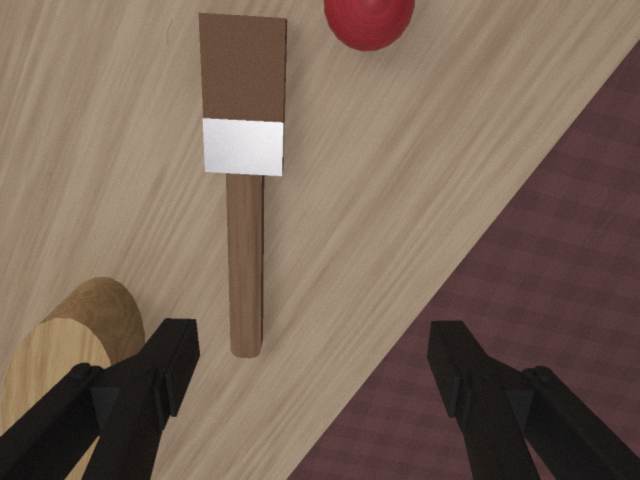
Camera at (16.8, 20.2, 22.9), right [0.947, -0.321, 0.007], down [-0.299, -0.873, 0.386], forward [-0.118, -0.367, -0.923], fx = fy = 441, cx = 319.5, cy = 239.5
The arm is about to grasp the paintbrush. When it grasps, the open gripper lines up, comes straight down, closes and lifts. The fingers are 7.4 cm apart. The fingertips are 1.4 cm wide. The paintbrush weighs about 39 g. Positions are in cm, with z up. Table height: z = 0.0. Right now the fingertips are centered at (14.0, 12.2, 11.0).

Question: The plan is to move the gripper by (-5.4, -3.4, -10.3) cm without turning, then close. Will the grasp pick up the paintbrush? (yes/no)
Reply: yes

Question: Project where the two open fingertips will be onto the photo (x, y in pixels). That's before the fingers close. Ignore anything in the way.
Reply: (182, 304) and (309, 306)

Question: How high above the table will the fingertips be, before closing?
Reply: 0.7 cm
